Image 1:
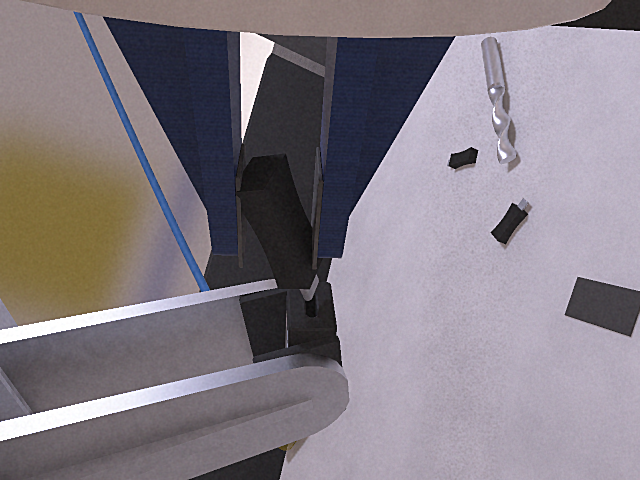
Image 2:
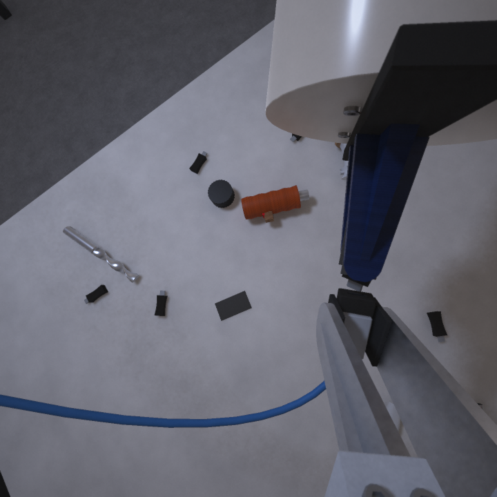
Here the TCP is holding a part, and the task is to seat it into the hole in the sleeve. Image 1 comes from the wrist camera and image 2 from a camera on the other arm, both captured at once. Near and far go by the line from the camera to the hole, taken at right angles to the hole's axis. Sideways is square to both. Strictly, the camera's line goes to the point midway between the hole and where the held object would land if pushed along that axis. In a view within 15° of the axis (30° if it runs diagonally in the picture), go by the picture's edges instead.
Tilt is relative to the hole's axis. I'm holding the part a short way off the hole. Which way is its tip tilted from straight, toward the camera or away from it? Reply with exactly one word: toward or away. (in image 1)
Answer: away
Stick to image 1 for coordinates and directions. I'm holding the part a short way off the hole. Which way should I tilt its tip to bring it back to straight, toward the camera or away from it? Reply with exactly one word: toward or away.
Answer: toward
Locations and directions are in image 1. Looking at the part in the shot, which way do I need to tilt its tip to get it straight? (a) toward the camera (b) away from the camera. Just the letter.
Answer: a
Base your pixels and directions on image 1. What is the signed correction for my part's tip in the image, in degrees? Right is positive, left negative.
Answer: -22°
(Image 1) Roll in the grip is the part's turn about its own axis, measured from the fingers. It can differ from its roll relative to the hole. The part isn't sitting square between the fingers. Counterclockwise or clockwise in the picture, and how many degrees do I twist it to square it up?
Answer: Counterclockwise, 20°
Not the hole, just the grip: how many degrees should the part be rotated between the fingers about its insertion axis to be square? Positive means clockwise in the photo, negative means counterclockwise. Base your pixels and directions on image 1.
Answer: -20°
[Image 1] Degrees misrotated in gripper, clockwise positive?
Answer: +20°
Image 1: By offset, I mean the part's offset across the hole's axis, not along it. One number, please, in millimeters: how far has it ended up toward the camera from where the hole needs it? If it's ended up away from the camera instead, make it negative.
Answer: -1.6 mm
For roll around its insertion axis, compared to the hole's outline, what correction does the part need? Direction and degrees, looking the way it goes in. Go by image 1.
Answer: Counterclockwise 23°
